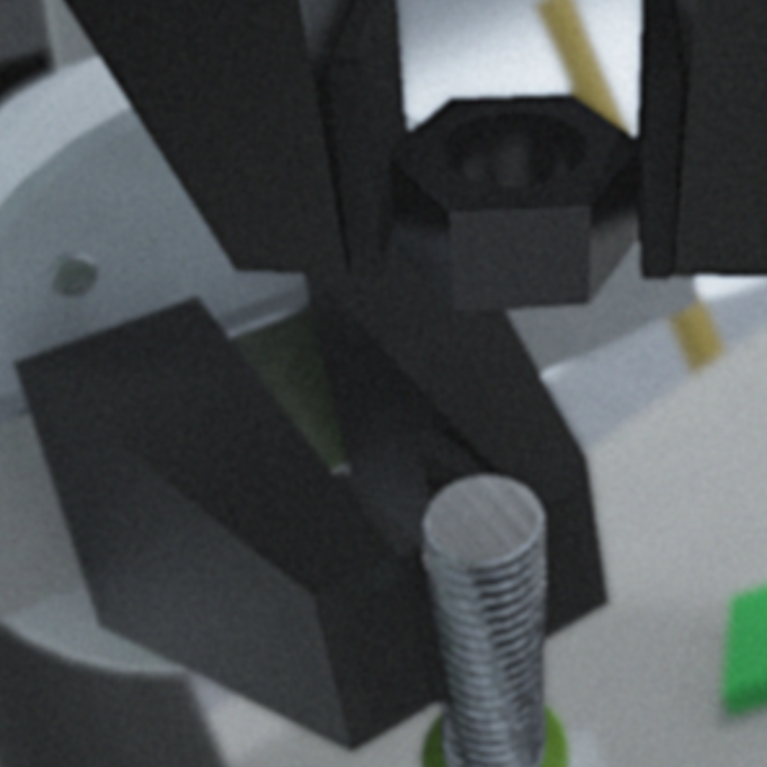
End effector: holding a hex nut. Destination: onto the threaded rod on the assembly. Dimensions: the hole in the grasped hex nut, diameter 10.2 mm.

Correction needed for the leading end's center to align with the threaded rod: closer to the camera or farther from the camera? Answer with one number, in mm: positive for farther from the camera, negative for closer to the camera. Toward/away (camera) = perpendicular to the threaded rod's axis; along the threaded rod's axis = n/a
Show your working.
Leading end at [517, 245], threaded rod at [483, 516]
Gap along the axis ≈ 24.5 mm
Pushed straight on, it lands at [522, 481]
Its miss has a component of 33.3 px farther from the camera
Scale that way ≈ 8.98 px/mm
Offset = 33.3 / 8.98 = 3.7 mm
=> -3.7
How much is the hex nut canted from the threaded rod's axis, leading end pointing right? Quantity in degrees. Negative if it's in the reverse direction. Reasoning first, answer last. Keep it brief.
Leading end at [517, 245]
10 mm back along its center line: [514, 128]
If it were straight, that would be at [514, 128]
The difference has a component of 0.0 px left
At about 14.23 px/mm, that's 0.0 / 14.23 = 0.0 mm
Its rear end leans asin(0.0 / 10) = 0° that way
=> 0
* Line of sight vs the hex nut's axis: 55°
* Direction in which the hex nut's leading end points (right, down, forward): [-0.01, 0.85, 0.52]
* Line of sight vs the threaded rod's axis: 43°
